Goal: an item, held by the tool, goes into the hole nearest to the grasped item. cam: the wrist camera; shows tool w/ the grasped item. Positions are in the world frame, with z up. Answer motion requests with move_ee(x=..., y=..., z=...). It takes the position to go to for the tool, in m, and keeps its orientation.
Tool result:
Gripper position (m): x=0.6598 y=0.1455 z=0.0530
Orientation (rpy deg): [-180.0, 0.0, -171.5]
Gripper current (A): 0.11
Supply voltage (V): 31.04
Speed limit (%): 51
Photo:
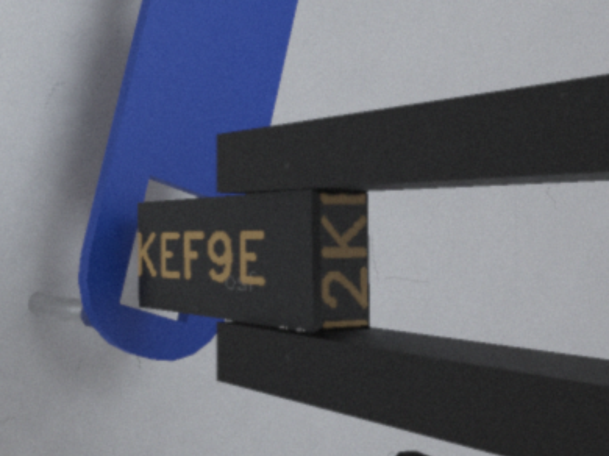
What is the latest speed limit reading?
51%
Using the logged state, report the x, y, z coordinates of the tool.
x=0.6598 y=0.1455 z=0.0530
